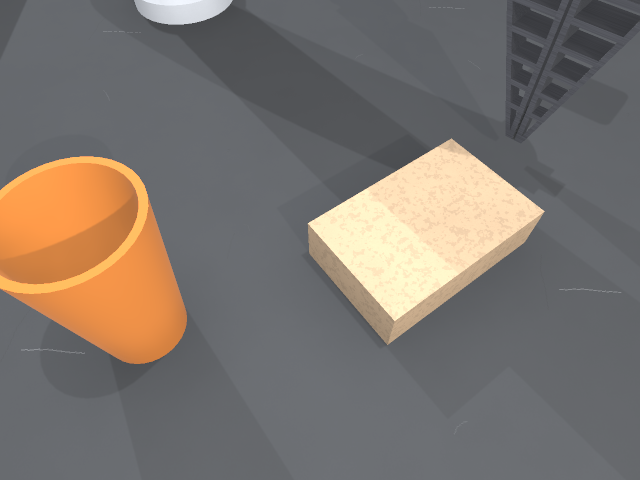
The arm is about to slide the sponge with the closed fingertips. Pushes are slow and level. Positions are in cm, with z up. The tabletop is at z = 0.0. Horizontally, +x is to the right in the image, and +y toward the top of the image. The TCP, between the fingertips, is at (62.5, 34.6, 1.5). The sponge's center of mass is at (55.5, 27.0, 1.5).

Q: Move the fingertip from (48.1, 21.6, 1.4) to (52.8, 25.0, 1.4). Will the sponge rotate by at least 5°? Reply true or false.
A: false
